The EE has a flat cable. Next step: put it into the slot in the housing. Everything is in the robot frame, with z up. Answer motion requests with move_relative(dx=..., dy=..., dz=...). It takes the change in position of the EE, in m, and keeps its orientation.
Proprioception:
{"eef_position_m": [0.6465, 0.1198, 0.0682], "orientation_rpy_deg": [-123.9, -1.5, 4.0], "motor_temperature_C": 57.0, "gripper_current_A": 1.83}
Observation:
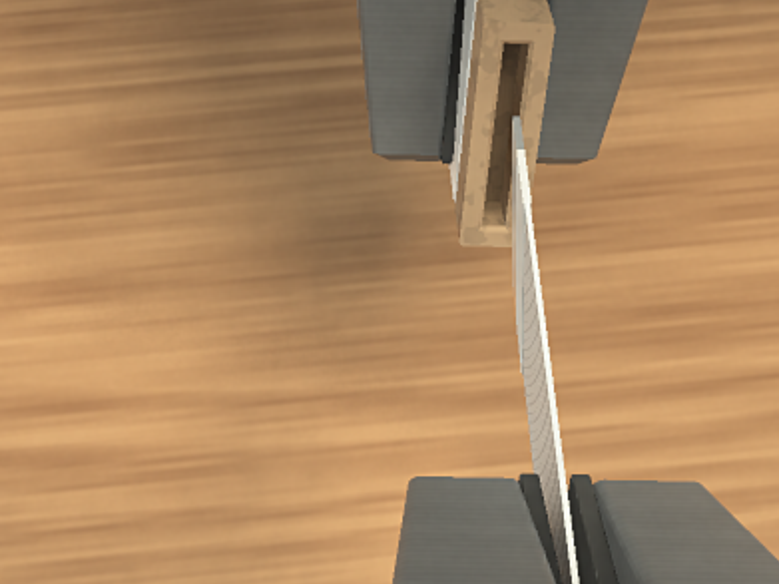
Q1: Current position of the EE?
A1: [0.6465, 0.1198, 0.0682]
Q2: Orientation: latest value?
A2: [-123.9, -1.5, 4.0]
